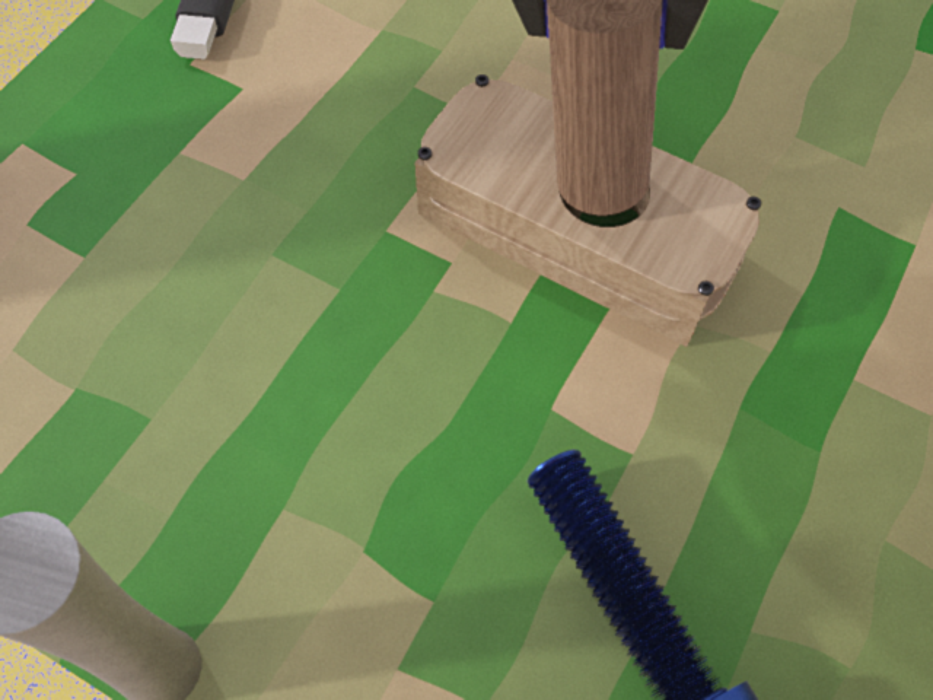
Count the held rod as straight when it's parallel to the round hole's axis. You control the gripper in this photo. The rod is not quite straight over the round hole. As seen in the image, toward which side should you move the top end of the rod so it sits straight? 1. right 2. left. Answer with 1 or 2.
1

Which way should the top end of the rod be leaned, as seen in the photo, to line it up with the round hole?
Right

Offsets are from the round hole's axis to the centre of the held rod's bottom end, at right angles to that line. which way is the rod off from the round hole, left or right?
left

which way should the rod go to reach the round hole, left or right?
right

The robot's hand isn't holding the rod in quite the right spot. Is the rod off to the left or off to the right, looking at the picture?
It's off to the left.
